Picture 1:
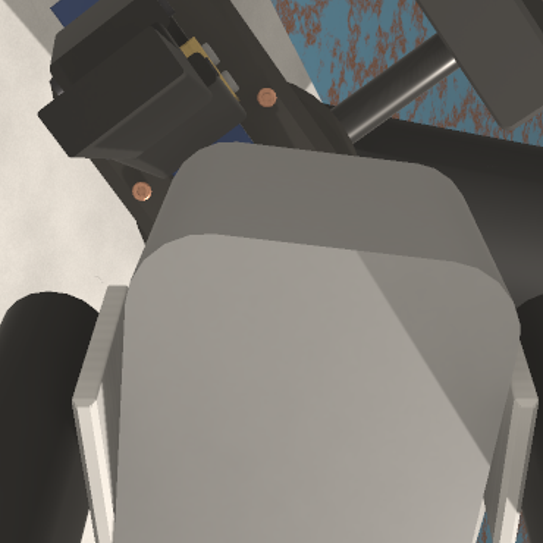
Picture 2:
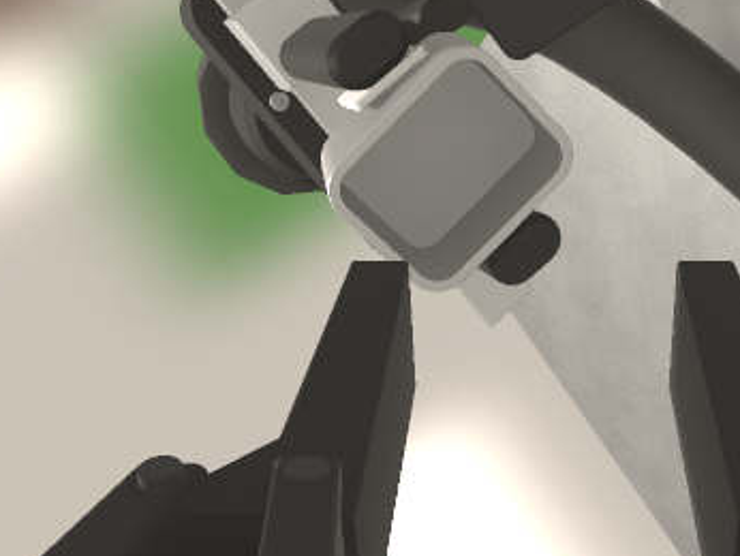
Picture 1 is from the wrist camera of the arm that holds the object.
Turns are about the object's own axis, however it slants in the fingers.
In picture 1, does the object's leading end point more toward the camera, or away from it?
away
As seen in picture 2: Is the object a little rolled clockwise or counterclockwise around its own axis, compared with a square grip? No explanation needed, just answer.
counterclockwise
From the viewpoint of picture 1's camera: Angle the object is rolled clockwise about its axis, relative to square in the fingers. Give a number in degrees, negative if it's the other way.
7
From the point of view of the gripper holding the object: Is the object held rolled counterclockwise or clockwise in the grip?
clockwise
